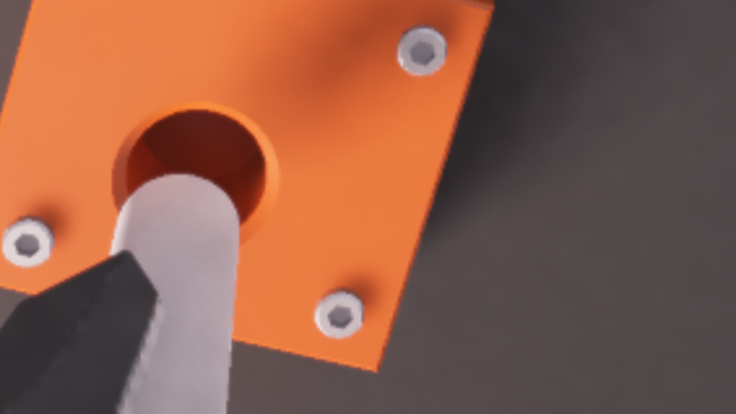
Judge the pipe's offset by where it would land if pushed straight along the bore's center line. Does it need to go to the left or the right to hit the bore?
right
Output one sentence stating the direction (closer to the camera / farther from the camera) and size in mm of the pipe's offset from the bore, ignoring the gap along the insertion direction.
The pipe is 0.7 mm farther from the camera.
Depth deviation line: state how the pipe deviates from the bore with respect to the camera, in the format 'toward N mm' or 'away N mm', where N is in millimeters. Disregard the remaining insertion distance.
away 0.7 mm
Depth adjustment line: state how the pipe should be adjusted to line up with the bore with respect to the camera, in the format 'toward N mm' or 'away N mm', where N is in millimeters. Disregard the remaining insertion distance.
toward 0.7 mm
